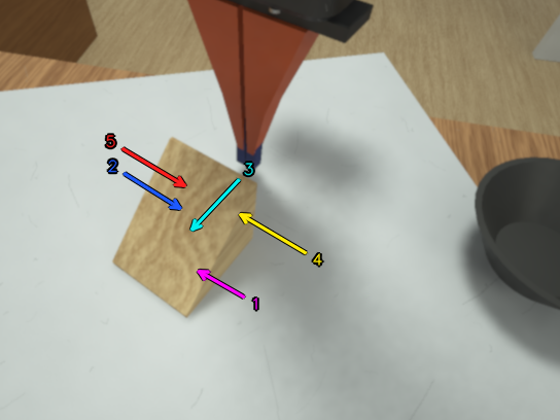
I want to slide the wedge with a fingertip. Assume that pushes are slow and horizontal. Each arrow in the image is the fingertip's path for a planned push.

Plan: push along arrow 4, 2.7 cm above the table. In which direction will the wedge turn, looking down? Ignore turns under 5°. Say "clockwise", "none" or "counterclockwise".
counterclockwise
